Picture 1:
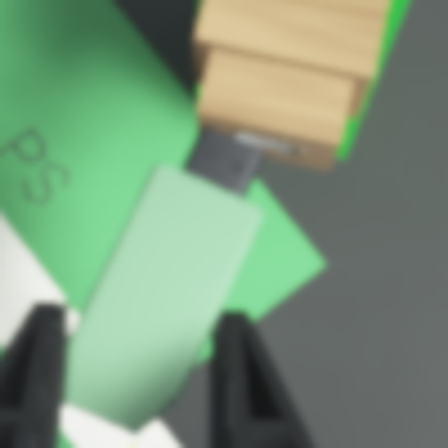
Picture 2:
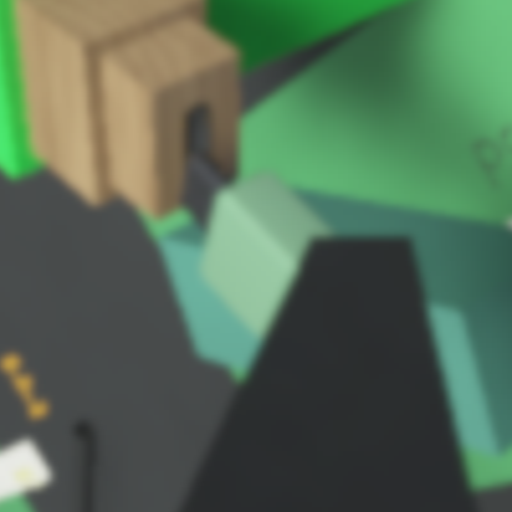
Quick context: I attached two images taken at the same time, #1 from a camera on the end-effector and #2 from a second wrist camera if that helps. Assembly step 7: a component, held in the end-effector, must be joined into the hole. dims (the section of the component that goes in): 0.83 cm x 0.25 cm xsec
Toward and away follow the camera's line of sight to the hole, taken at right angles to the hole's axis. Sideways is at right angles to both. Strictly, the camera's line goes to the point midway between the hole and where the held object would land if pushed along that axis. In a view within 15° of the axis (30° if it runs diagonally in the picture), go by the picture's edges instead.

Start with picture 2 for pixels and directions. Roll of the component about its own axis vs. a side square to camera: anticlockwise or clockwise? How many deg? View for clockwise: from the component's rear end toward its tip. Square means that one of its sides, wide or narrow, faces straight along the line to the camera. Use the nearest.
clockwise, 34 degrees
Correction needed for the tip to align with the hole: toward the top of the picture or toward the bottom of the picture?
up
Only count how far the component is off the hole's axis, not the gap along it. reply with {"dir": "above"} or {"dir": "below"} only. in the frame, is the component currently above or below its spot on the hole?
{"dir": "below"}
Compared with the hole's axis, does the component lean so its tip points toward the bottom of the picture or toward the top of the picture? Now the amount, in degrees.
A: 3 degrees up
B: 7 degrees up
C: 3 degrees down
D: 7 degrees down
B
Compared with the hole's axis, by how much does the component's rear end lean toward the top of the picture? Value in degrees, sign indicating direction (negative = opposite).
-7
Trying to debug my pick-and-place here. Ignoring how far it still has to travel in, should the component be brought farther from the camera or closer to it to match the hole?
Closer
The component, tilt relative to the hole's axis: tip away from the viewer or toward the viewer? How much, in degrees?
toward, 10 degrees
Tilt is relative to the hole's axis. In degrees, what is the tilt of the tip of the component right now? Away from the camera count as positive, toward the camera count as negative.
-10°
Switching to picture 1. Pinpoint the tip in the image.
(234, 139)
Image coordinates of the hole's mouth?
(265, 143)
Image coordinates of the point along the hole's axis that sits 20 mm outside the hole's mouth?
(229, 306)
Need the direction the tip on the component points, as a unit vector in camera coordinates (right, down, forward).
[0.41, -0.88, 0.24]
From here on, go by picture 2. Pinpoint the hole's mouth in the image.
(197, 138)
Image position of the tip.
(191, 177)
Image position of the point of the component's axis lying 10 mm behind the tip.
(252, 240)
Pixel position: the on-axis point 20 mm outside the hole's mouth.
(328, 239)
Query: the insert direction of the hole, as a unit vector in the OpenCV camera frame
[-0.73, -0.51, 0.46]
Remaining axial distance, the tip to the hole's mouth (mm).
0.9 mm
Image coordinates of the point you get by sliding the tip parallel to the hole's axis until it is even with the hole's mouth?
(185, 172)
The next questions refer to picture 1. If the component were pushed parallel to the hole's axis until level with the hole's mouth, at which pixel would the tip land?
(236, 131)
